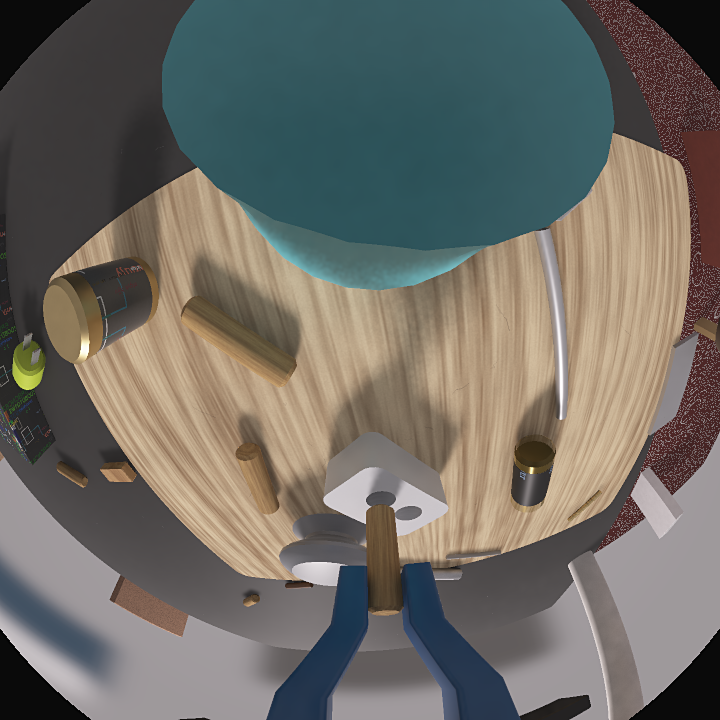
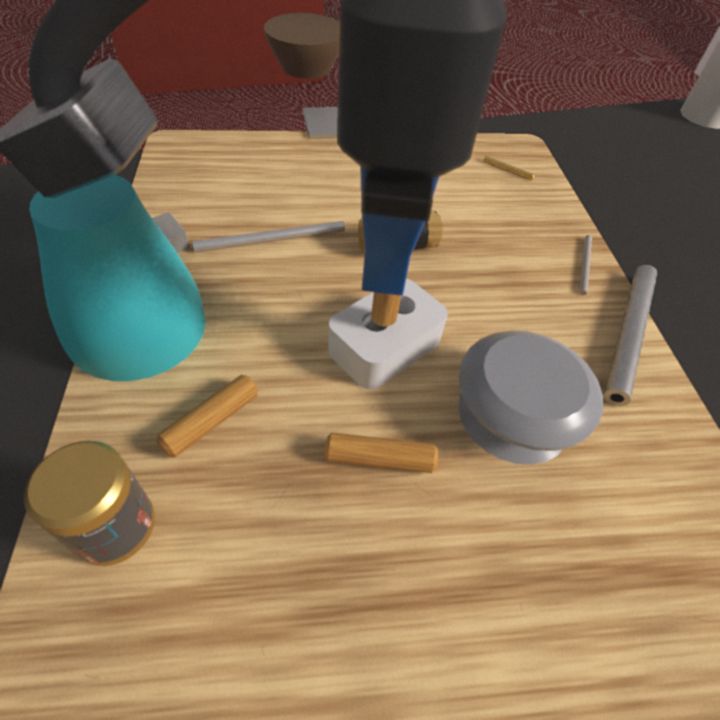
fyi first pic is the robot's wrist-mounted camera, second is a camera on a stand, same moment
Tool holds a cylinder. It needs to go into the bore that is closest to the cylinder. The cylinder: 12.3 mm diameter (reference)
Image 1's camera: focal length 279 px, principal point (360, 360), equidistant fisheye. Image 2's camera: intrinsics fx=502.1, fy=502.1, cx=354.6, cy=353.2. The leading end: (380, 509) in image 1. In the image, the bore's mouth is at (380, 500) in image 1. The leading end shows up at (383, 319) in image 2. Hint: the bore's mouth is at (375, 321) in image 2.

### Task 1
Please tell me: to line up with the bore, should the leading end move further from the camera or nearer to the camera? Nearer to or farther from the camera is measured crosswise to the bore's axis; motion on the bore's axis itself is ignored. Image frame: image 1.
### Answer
nearer
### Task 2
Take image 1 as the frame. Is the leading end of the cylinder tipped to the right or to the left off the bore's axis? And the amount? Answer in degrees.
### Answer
0°
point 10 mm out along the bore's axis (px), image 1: (382, 519)
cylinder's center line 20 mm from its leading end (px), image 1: (382, 549)
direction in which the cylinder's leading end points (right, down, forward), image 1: [0.00, -0.43, 0.90]
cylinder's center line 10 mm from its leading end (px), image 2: (385, 304)
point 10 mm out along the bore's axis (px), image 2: (377, 307)
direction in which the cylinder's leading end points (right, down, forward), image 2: [-0.06, 0.62, 0.78]
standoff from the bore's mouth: 3 mm
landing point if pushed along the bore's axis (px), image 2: (382, 323)
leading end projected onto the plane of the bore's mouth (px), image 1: (379, 504)
